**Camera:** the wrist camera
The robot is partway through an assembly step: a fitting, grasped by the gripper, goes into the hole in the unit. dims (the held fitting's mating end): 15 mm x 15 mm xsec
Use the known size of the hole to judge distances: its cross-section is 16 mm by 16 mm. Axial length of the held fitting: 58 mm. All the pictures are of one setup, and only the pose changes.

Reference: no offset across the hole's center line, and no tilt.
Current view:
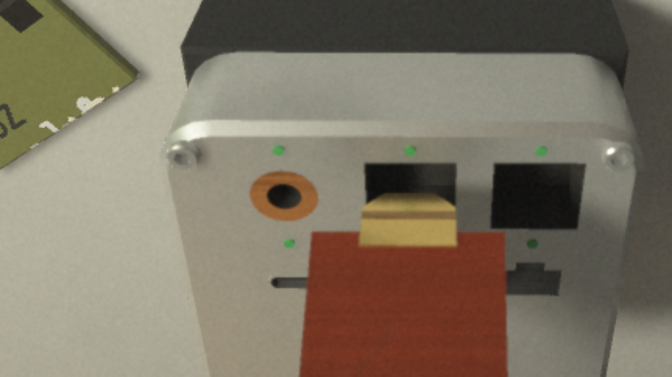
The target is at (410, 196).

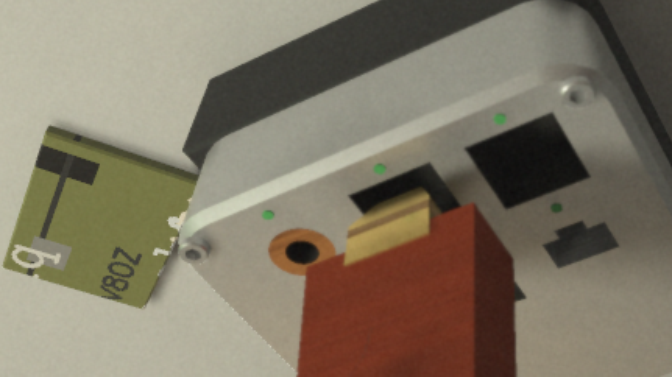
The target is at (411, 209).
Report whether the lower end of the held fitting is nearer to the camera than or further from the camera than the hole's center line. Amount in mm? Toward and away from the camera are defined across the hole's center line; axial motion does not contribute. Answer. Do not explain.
0 mm
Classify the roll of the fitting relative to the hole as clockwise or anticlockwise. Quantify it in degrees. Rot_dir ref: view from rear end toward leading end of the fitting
0°
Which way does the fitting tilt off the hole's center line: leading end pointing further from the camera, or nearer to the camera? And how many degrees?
0°

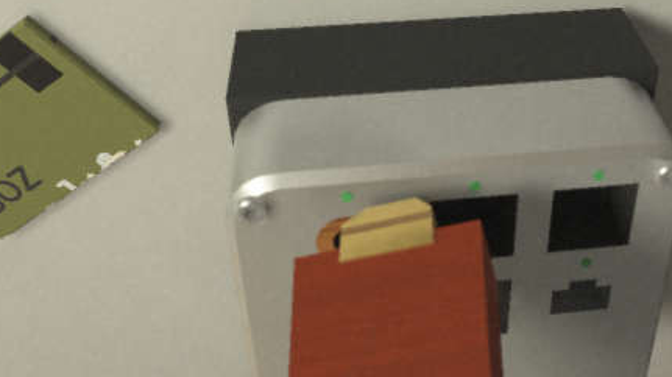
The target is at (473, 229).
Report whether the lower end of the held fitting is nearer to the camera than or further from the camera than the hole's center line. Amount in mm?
8 mm nearer
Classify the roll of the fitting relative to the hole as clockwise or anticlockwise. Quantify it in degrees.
13° anticlockwise
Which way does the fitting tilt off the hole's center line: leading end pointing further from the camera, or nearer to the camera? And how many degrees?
3° further

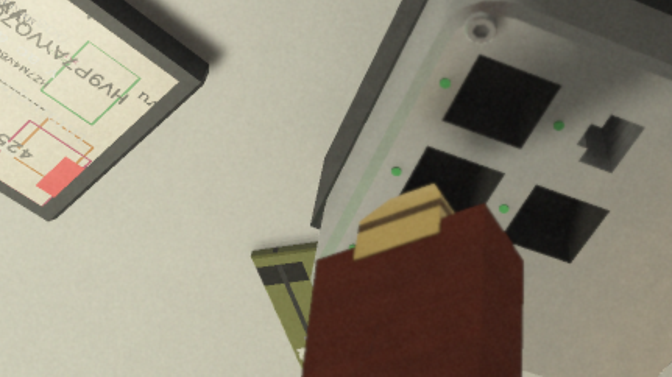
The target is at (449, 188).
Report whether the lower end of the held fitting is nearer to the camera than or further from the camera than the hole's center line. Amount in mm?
7 mm nearer
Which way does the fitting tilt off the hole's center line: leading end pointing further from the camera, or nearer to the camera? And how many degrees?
2° nearer

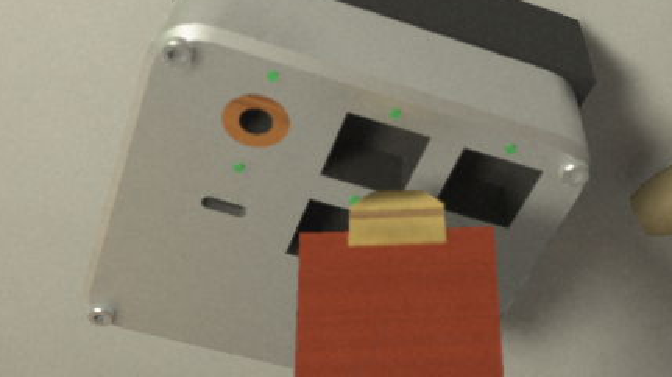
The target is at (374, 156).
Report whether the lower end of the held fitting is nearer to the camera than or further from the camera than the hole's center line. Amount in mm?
2 mm further
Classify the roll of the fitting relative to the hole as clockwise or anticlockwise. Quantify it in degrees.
21° anticlockwise
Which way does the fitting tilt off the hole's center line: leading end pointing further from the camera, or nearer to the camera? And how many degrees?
1° nearer
